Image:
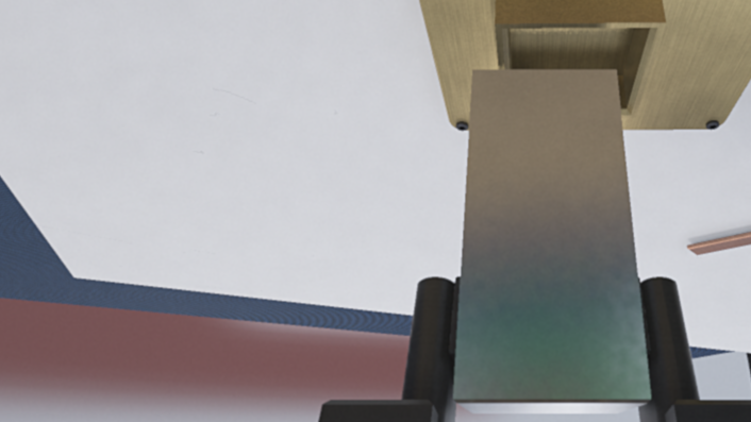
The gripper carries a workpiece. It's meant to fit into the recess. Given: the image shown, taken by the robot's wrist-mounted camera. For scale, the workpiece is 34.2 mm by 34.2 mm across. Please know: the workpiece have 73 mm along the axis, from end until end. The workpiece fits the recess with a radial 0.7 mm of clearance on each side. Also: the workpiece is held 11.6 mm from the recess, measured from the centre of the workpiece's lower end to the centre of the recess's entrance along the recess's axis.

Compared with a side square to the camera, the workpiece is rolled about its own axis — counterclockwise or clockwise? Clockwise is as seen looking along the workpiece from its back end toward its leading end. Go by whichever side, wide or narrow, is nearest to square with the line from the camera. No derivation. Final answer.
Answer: clockwise
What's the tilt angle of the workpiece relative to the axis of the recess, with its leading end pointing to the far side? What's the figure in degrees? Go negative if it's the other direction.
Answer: 0
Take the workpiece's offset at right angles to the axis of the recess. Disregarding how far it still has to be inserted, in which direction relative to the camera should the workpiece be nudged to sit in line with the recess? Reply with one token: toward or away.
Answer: away
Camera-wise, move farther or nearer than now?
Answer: Farther
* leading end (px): (542, 108)
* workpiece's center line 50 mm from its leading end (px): (545, 295)
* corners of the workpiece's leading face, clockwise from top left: (475, 69), (613, 69), (596, 140), (484, 140)
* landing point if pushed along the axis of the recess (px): (541, 74)
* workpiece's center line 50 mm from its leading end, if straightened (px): (545, 295)
